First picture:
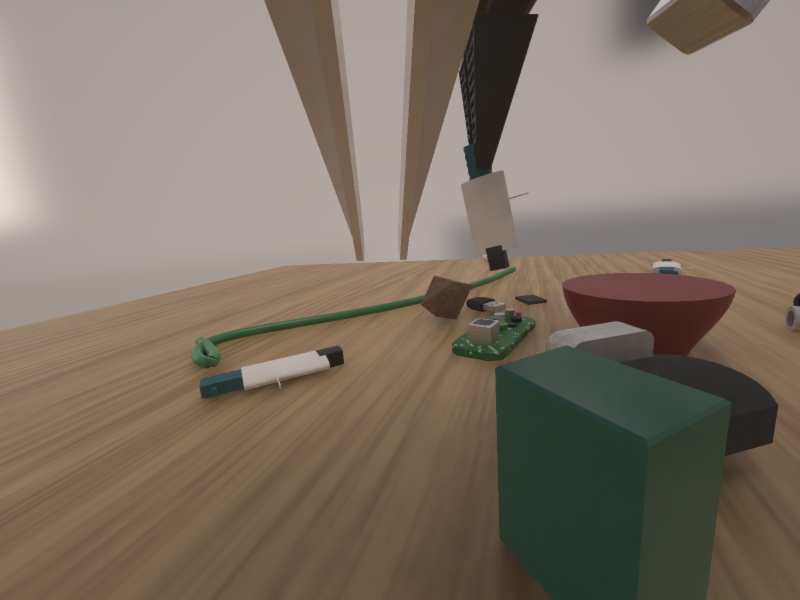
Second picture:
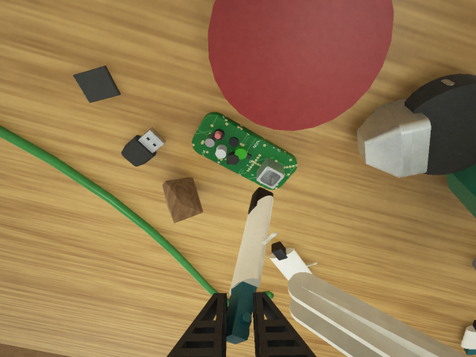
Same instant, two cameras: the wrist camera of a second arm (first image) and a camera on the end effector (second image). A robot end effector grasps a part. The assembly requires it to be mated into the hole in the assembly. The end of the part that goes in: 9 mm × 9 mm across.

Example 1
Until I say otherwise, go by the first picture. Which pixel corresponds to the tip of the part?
(499, 269)

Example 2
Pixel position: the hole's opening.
(483, 322)

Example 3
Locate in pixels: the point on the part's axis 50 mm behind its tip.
(481, 176)

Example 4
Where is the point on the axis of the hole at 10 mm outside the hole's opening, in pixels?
(483, 304)

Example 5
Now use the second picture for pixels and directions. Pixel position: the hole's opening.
(270, 178)

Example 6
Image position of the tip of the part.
(262, 194)

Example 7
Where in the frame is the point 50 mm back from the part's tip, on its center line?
(243, 290)

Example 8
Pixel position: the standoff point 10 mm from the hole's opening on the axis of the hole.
(270, 188)

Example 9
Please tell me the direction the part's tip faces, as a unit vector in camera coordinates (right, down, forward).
[0.21, -0.70, 0.68]

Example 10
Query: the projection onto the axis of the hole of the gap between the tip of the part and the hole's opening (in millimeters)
27.8 mm

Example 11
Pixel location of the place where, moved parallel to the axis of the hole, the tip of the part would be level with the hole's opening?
(263, 164)

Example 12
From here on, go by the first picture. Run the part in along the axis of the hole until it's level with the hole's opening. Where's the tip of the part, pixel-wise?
(500, 318)

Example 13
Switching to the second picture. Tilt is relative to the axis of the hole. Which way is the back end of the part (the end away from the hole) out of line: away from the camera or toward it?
Away from the camera

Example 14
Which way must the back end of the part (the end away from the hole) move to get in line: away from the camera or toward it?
Toward it

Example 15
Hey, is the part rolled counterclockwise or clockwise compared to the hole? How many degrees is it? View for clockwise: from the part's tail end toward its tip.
Counterclockwise, 5°

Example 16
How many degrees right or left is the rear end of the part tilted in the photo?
8° left.

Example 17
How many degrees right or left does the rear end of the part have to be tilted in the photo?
8° right.

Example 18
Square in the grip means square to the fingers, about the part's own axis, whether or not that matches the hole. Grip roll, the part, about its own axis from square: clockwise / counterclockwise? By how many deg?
Clockwise, 25°

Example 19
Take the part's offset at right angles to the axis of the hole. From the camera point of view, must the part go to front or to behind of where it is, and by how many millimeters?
To behind, 10.3 mm

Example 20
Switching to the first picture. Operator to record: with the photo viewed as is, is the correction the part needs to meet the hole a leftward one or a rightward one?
Leftward

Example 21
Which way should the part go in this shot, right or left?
It should go left.

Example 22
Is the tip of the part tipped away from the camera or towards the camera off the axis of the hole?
Towards

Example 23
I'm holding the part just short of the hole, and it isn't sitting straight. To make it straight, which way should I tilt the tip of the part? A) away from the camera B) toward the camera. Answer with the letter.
A

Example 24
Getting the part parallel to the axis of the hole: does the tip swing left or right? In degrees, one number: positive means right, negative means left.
-10

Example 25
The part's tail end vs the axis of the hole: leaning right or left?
Left
